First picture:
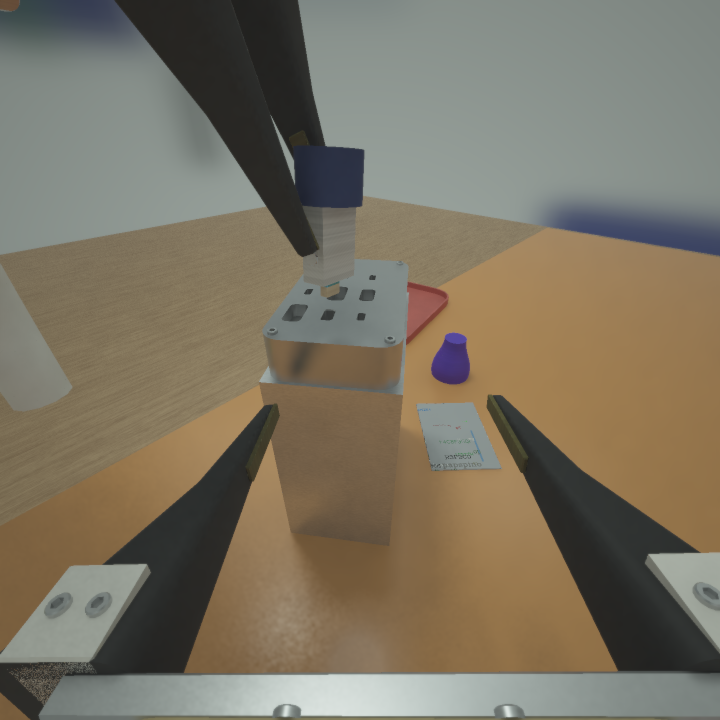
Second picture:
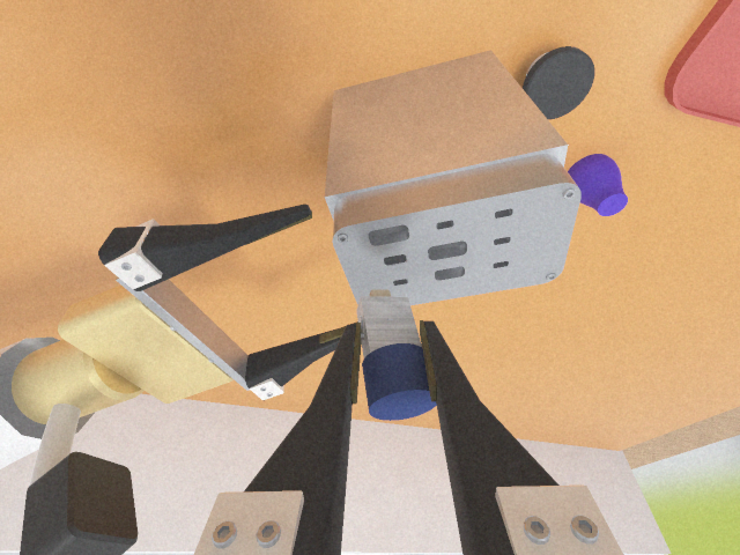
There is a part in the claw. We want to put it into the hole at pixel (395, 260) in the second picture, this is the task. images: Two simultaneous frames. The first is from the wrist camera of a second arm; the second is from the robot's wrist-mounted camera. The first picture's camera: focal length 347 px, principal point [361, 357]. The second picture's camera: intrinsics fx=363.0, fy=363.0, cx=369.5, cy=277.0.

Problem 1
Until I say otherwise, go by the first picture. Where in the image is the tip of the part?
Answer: [330, 294]
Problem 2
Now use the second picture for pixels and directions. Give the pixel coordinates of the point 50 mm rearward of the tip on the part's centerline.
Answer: [402, 398]
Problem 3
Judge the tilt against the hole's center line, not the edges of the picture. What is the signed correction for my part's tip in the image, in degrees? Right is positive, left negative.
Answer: 7°
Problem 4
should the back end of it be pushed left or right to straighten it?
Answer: left
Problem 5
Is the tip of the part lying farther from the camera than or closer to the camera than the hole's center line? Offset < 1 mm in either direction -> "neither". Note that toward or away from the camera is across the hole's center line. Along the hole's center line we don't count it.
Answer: farther
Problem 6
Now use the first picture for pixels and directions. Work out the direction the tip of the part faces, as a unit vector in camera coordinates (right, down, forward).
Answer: [-0.04, 0.88, 0.47]
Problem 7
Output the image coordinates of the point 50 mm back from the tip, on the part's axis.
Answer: [329, 157]
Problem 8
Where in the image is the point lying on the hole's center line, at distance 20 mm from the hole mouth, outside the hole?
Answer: [325, 273]
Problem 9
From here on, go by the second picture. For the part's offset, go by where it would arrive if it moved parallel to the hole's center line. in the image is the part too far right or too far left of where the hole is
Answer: too far left
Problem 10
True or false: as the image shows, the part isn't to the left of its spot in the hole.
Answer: False
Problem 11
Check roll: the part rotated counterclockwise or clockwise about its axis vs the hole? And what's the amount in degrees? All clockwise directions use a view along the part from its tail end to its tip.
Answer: clockwise, 25 deg
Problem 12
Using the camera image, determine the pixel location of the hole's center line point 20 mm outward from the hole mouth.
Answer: [398, 293]
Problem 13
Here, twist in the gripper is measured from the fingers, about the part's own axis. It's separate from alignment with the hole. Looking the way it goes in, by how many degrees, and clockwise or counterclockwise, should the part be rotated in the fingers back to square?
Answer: It should be rotated 16° counterclockwise back to square.
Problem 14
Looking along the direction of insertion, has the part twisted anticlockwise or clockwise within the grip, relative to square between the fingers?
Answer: clockwise
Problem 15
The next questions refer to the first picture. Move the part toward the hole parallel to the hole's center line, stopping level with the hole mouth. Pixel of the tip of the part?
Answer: [331, 324]
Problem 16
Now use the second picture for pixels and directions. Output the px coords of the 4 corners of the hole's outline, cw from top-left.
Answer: [383, 258], [405, 254], [406, 262], [385, 266]
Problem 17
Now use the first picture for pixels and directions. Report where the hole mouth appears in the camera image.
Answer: [327, 314]
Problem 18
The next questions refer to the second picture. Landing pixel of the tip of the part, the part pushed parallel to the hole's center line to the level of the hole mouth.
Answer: [378, 269]
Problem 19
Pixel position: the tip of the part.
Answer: [379, 292]
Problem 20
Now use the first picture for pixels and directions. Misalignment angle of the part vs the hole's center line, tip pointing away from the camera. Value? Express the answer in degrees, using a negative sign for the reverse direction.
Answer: -6
